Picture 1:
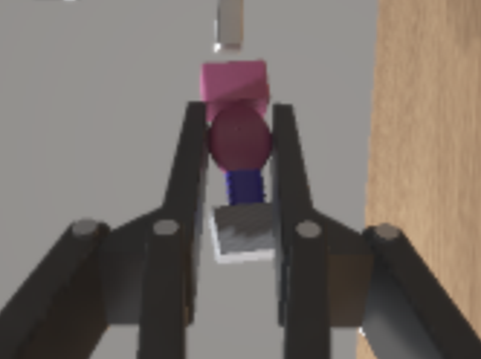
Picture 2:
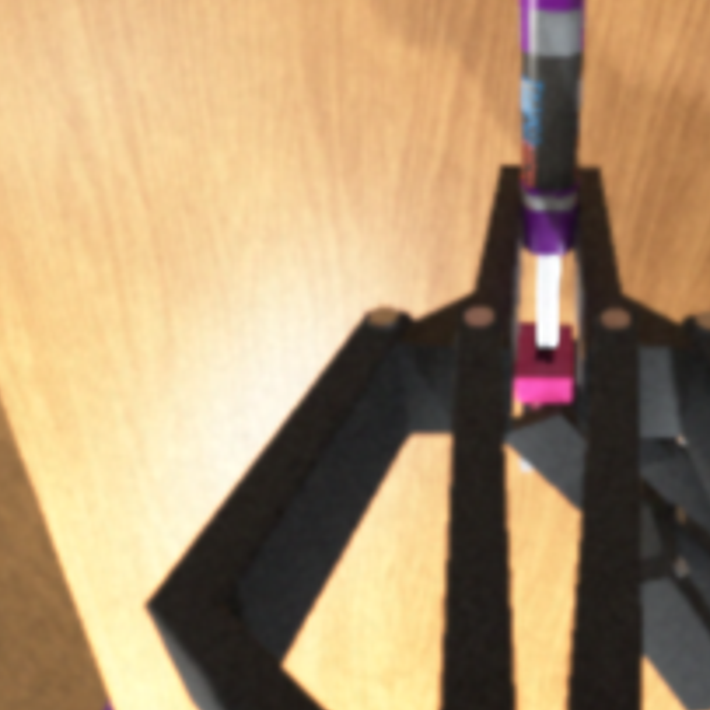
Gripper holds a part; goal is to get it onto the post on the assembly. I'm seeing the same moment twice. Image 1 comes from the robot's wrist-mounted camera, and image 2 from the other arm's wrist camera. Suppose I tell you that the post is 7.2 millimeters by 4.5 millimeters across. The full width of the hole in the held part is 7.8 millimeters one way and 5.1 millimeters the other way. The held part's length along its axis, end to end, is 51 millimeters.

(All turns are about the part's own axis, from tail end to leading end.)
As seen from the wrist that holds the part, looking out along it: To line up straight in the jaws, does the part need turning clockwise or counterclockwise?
Counterclockwise
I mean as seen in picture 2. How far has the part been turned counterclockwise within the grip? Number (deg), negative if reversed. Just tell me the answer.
5
